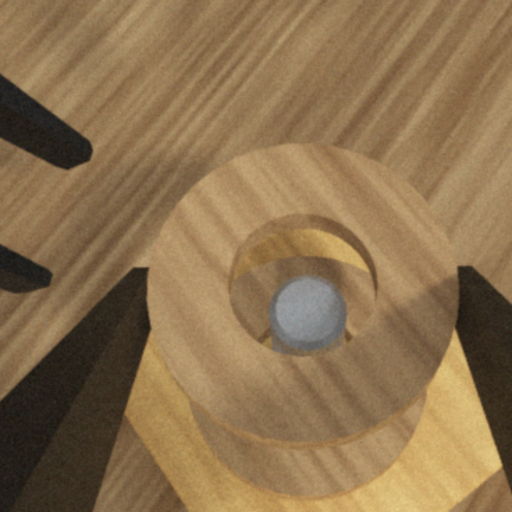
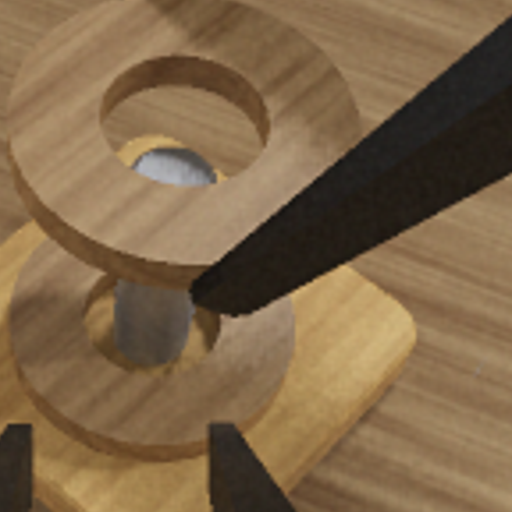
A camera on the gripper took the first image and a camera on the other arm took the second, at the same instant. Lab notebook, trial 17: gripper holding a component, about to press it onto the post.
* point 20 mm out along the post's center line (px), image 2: (186, 88)
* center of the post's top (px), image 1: (308, 309)
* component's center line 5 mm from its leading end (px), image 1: (302, 286)
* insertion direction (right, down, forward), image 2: [-0.04, 0.57, 0.82]
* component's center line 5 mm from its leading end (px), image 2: (183, 126)
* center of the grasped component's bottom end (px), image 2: (180, 148)
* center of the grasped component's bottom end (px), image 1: (302, 296)
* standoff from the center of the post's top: 8 mm
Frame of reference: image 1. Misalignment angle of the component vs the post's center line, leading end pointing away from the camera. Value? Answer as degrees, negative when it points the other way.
0
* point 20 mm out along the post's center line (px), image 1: (308, 270)
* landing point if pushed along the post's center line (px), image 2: (175, 180)
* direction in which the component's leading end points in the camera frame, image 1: [0.02, 0.46, 0.89]
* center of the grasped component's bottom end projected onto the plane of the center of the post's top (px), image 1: (302, 310)
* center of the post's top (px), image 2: (173, 175)
